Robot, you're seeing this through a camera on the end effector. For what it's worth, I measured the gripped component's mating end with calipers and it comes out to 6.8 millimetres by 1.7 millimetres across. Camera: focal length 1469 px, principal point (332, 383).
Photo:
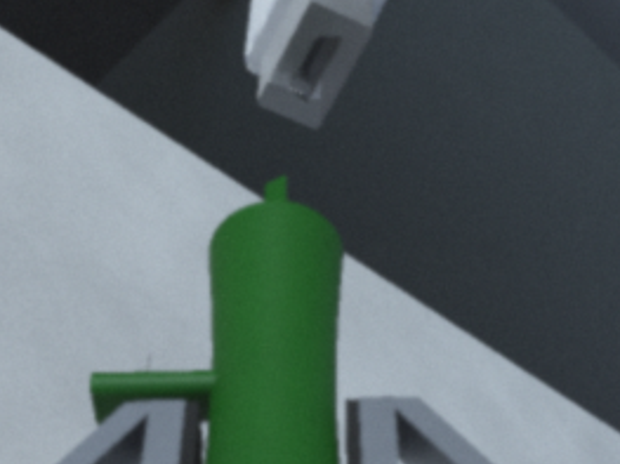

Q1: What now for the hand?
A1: Tilt the gripped component's rear end 2.1° left and 3.1° toward the camera, pivoting on its leading end. Twist it 26.8° clockwise, as seen from its rear end. Move the gripped component 2.3 mm right and 5.7 mm toward the camera. Then guide it straight in.
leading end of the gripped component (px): (276, 208)
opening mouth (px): (314, 67)
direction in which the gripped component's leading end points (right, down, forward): [-0.02, -0.72, 0.70]
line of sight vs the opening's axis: 30.3°
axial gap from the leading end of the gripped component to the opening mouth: 12.7 mm
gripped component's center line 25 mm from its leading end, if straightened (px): (260, 422)
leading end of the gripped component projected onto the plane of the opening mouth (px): (283, 123)
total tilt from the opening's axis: 3.8°
